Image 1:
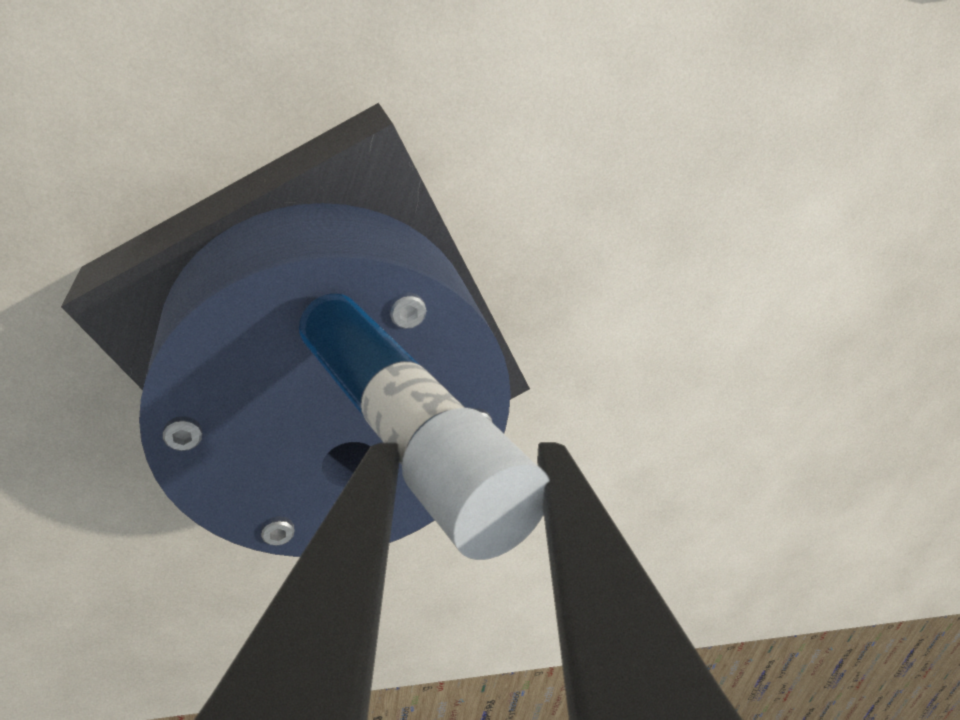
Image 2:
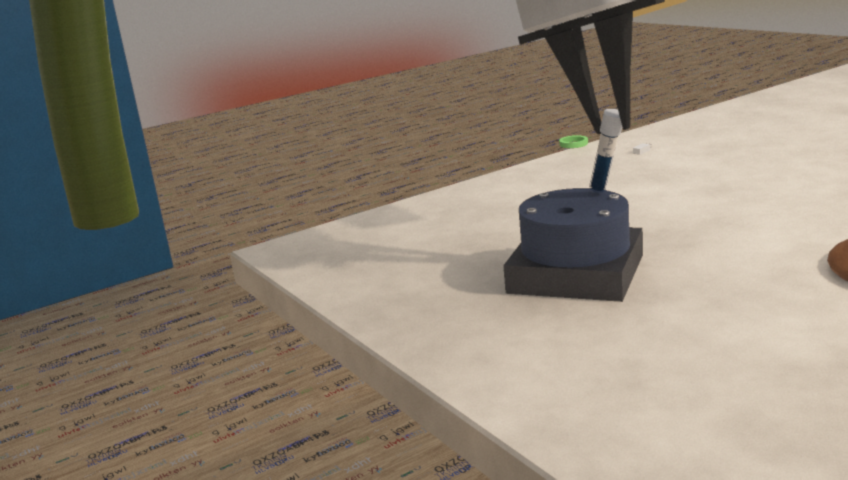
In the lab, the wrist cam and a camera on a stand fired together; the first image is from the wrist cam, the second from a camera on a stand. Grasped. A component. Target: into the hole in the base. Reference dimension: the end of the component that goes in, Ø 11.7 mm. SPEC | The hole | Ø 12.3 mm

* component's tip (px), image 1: [328, 321]
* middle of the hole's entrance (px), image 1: [351, 464]
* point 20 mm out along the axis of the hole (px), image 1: [362, 530]
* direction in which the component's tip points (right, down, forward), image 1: [-0.52, -0.45, 0.73]
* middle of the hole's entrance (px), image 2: [565, 210]
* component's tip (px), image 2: [597, 188]
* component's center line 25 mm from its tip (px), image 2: [604, 157]
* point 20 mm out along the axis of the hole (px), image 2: [563, 182]
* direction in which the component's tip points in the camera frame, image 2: [-0.09, 0.84, 0.54]
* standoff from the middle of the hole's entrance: 4 mm
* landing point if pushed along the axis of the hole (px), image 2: [597, 194]
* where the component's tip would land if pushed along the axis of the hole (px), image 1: [326, 311]
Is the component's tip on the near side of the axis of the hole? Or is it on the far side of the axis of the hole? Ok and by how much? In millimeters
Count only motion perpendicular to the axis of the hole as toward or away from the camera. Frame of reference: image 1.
near side, 37 mm
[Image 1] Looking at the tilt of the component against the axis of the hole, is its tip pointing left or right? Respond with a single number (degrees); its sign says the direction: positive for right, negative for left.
-17
